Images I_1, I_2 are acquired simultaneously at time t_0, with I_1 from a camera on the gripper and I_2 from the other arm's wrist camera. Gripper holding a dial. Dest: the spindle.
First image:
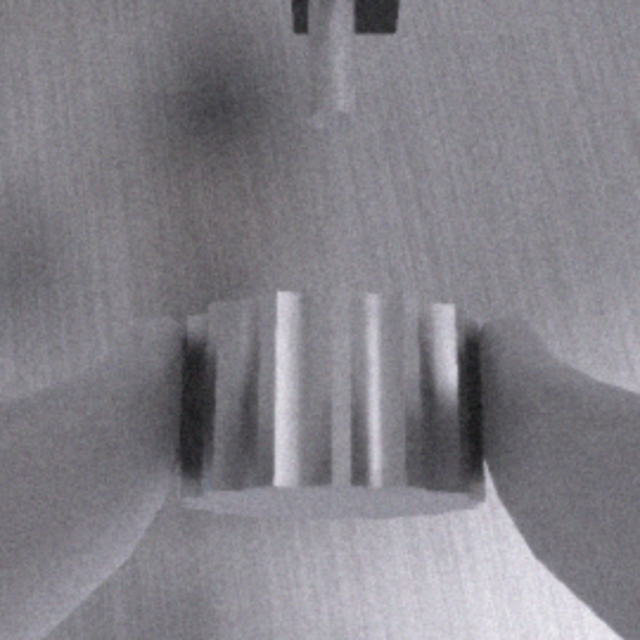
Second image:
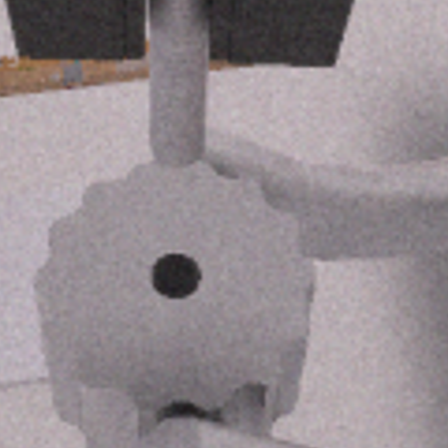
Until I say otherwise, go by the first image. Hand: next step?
It's lined up and straight, so slide it straight on.
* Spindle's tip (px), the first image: (331, 121)
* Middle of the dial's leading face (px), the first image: (331, 329)
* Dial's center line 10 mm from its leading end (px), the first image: (331, 423)
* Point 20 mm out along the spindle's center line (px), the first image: (331, 291)
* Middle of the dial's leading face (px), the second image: (175, 275)
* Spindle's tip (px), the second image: (177, 144)
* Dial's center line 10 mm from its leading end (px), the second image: (175, 320)
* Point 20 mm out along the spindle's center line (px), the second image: (176, 255)
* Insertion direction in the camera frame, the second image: [0.01, -0.73, -0.69]
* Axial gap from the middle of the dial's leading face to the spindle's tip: 24.1 mm
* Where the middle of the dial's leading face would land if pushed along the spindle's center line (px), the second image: (177, 144)
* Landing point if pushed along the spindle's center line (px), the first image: (331, 121)
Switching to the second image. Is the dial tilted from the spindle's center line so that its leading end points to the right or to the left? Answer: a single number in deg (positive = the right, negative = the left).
0
